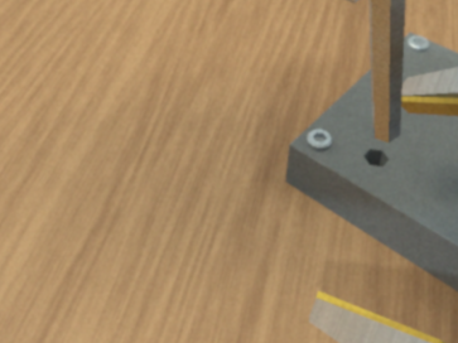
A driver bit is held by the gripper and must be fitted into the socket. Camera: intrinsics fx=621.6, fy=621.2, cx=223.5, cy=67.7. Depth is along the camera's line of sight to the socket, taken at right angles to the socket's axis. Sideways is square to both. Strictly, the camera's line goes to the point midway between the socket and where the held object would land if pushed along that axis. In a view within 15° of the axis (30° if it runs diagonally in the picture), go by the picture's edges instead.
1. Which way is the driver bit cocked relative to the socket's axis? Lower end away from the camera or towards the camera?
Away

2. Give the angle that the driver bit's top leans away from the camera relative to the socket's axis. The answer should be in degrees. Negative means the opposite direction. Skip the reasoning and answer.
-16.6

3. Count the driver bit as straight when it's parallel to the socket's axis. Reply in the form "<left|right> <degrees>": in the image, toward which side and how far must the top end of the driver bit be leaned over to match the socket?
right 6.6

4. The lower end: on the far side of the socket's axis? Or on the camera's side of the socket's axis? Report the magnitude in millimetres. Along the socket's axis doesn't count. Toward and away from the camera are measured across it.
21.7 mm to the camera's side

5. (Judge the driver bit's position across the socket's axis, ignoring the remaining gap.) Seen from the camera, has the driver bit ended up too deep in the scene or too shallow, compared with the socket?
Too shallow

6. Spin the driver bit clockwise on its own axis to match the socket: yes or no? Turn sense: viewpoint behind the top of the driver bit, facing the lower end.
No

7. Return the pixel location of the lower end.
[386, 131]

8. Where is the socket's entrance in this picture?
[376, 157]

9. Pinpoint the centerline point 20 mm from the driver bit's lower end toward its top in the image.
[386, 72]

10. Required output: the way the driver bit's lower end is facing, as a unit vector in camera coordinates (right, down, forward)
[0.20, 0.59, 0.79]

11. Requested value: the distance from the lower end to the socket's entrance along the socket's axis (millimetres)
30.6

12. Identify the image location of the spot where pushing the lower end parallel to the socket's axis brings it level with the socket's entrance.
[363, 225]
